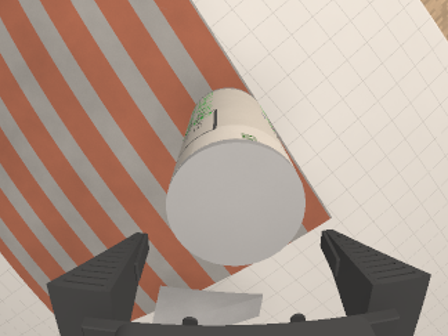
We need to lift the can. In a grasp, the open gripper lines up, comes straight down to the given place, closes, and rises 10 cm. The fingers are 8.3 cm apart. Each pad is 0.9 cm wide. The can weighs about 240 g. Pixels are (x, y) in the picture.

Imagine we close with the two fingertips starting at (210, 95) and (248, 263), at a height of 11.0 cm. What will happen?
It's held firmly, and lifts cleanly.
